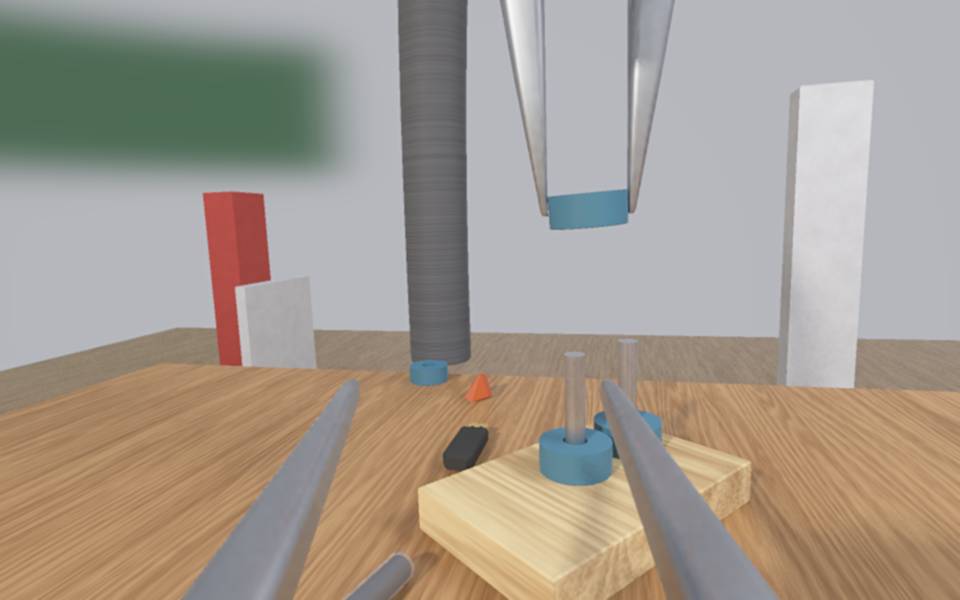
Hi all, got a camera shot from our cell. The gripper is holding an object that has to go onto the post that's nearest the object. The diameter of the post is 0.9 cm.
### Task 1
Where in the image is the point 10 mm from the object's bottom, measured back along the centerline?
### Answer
[587, 201]

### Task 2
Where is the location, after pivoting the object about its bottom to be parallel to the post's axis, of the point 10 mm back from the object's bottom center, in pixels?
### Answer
[588, 201]

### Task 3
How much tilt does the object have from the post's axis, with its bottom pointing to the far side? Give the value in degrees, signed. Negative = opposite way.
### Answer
3

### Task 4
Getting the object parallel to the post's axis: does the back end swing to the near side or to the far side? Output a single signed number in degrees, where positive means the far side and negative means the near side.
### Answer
3

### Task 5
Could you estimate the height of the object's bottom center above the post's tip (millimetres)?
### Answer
54.8

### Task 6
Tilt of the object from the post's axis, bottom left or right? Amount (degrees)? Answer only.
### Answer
3 degrees right

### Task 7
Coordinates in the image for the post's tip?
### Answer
[574, 354]

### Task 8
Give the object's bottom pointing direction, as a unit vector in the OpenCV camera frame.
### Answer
[0.09, 0.98, 0.17]

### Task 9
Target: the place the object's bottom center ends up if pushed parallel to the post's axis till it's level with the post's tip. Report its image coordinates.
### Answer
[589, 355]

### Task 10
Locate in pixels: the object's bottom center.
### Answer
[588, 225]

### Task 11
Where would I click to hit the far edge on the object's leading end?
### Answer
[587, 224]

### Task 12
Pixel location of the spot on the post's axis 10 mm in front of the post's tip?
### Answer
[574, 331]
